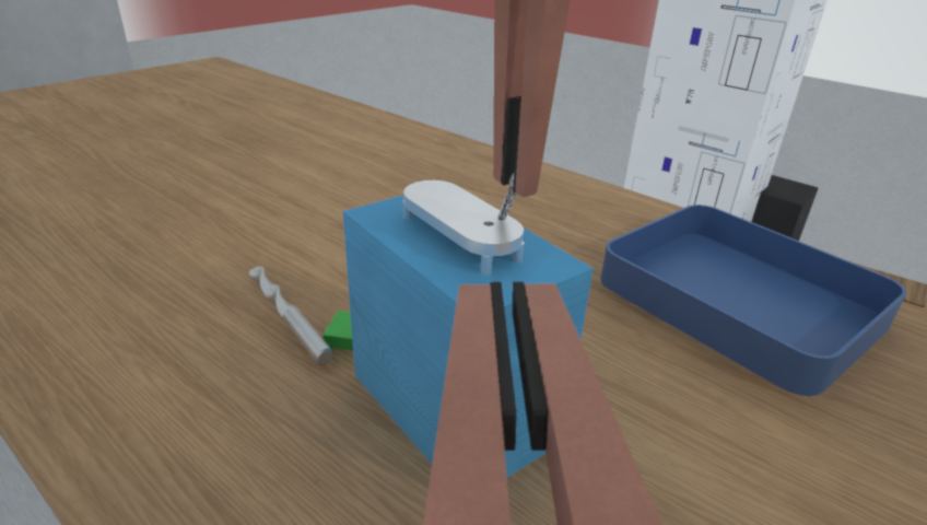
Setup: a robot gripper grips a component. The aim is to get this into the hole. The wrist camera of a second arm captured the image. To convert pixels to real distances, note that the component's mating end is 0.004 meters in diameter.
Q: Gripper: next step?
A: Swing the component's top 13° left and 18° to the far side, pivoting on its tip. Shift the component 5.5 mm left and 4.1 mm to the near side. Then guide it straight in.
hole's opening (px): (488, 223)
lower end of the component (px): (501, 218)
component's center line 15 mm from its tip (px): (510, 195)
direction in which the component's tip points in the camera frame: [-0.23, 0.63, 0.74]
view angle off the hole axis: 63°
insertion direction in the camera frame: [-0.04, 0.85, 0.52]
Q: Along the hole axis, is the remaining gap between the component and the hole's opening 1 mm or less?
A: yes
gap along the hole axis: 0.8 mm
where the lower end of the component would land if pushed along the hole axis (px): (501, 220)
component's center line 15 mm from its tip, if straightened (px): (503, 188)
